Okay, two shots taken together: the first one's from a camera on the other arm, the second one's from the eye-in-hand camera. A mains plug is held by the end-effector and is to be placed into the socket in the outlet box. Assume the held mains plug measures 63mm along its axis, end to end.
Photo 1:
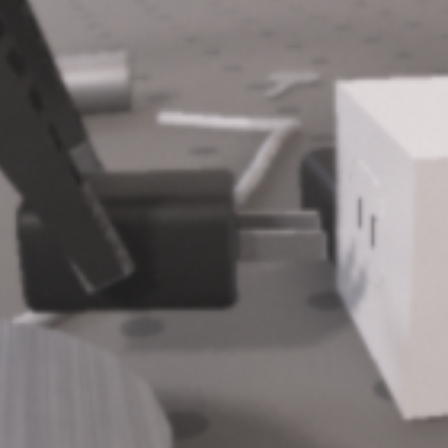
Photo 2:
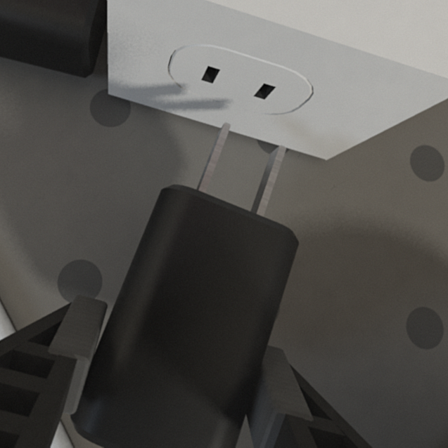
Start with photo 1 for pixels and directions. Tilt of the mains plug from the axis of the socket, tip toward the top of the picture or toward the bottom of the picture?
Down
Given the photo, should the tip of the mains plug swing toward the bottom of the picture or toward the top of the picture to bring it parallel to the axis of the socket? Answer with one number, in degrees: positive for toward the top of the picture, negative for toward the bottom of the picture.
+3
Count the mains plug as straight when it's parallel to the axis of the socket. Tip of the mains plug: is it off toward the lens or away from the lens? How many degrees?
Toward the lens, 6°
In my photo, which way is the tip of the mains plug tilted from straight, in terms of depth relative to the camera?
Toward the camera
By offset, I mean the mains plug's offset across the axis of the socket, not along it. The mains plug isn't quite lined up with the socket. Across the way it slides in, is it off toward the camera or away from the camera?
toward
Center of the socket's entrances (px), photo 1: x=366, y=222
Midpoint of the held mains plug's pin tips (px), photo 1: x=321, y=235
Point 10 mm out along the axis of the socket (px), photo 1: x=322, y=225
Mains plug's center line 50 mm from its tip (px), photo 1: x=89, y=241
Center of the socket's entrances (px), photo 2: x=237, y=83
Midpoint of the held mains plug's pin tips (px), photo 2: x=251, y=138
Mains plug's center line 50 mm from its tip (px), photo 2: x=168, y=368
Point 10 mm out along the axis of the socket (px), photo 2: x=227, y=124
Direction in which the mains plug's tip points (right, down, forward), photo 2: [0.36, -0.90, 0.25]
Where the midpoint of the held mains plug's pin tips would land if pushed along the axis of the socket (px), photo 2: x=262, y=91
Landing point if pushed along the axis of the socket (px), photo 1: x=373, y=231
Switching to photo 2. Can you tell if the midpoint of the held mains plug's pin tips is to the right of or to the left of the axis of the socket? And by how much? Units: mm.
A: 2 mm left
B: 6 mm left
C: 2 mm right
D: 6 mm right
D
